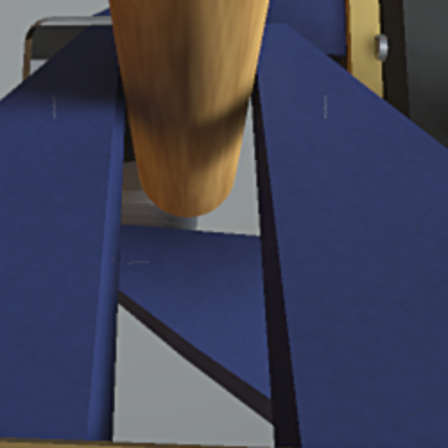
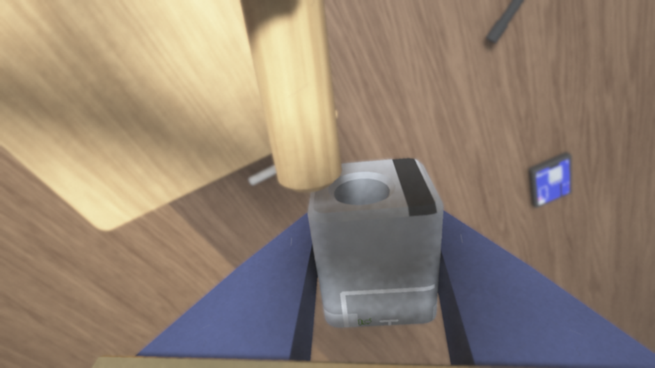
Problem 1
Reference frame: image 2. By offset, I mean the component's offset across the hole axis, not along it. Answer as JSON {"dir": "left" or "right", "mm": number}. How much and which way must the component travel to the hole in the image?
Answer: {"dir": "right", "mm": 11.0}
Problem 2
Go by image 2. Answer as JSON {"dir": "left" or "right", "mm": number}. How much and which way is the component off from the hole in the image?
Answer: {"dir": "left", "mm": 11.0}
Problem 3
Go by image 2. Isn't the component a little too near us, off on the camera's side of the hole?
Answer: Yes
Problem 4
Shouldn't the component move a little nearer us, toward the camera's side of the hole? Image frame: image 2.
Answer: No
